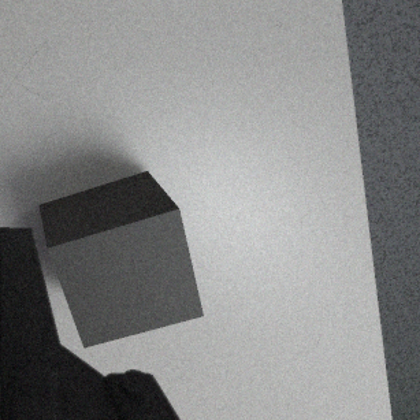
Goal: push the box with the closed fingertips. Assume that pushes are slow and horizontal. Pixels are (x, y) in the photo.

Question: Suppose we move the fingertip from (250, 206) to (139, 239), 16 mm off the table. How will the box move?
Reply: It slides along with almost no turn.
